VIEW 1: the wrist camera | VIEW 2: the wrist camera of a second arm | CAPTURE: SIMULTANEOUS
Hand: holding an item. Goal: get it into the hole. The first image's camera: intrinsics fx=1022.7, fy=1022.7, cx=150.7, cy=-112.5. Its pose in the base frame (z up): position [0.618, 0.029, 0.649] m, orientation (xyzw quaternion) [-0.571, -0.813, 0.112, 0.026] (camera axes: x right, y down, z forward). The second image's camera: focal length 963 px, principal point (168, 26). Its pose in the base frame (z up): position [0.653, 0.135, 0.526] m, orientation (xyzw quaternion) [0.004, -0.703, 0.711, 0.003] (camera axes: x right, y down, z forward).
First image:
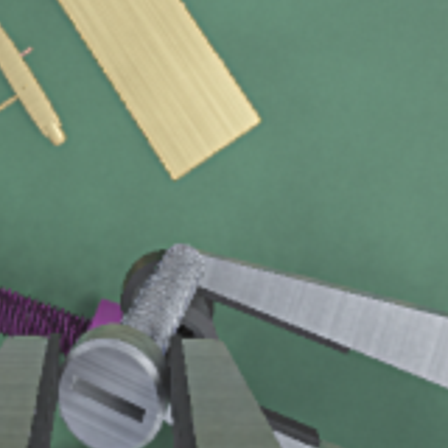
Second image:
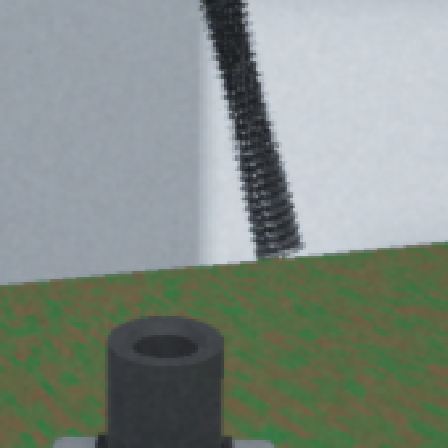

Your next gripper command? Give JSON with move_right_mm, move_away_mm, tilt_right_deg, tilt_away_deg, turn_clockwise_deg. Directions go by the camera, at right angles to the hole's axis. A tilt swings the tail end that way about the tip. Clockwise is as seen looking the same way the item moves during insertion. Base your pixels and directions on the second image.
{"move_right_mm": -12.3, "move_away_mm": -4.7, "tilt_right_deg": 14, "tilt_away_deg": -10, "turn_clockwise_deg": 0}
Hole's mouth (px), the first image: (175, 351)
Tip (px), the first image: (183, 265)
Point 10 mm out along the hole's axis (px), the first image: (179, 371)
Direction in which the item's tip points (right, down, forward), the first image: [0.22, 0.02, 0.97]
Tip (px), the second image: (280, 253)
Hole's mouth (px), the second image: (165, 339)
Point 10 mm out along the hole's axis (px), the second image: (166, 249)
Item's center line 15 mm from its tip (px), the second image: (249, 120)
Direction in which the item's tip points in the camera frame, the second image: [0.22, 0.97, -0.08]
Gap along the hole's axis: 8.4 mm
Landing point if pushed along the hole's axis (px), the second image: (278, 326)
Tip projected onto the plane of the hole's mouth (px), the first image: (180, 254)
